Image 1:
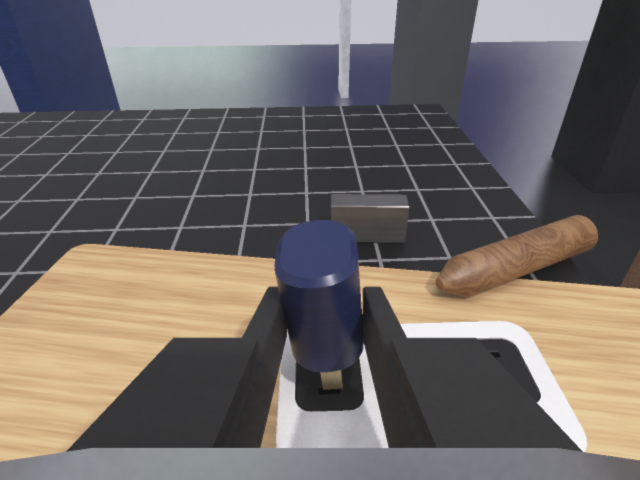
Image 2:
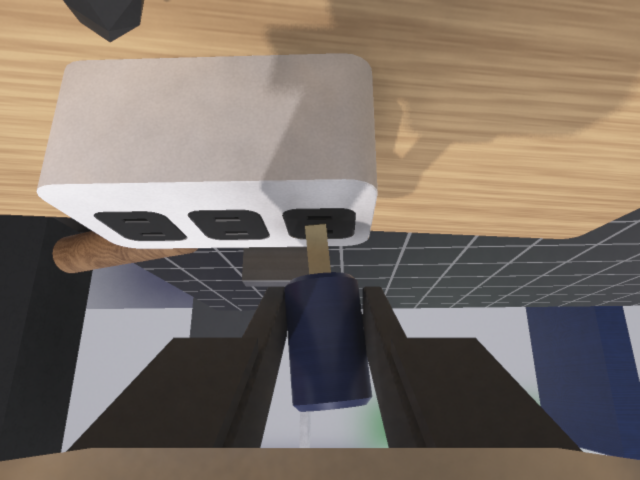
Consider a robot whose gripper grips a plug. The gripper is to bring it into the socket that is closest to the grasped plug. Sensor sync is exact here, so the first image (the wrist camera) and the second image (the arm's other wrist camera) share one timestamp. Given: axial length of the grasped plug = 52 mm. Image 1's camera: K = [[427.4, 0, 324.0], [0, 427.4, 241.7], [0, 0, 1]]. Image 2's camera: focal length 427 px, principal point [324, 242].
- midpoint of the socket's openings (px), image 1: [328, 374]
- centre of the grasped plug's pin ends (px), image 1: [332, 371]
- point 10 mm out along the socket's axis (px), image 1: [328, 354]
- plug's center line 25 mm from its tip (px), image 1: [325, 318]
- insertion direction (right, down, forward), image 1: [0.00, 0.81, 0.58]
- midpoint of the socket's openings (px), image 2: [320, 225]
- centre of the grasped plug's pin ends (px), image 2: [315, 232]
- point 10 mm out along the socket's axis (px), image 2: [320, 255]
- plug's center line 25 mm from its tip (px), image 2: [323, 310]
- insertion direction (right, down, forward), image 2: [0.00, -0.95, 0.32]
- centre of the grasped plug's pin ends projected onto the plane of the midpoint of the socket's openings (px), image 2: [315, 224]
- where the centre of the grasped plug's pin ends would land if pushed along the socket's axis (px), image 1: [332, 376]
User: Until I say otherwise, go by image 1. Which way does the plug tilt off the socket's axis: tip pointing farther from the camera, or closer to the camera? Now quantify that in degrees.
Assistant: 0°
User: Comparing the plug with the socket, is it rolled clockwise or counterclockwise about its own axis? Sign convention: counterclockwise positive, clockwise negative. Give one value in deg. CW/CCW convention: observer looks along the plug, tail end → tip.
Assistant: -2
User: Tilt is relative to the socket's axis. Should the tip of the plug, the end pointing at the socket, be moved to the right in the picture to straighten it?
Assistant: No
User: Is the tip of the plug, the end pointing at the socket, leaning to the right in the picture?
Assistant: Yes
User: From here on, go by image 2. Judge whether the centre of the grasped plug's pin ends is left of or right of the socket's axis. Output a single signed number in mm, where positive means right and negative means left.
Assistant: -1.5
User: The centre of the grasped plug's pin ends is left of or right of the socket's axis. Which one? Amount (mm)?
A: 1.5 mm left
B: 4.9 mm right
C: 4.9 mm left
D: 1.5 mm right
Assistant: A
